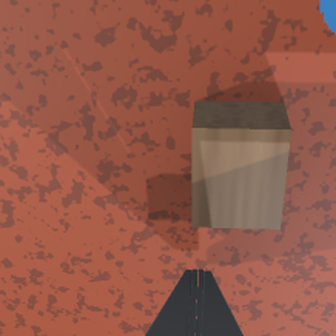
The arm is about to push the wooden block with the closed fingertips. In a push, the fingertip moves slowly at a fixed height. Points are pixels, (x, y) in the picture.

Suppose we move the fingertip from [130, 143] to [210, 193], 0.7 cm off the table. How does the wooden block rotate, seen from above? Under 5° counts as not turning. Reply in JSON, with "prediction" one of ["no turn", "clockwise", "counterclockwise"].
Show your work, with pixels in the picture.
In the picture, it goes mostly right.
The center of mass is at [237, 165].
The push's line passes below the center of mass.
Pushing right, below the center of mass, turns it counterclockwise.
Answer: {"prediction": "counterclockwise"}
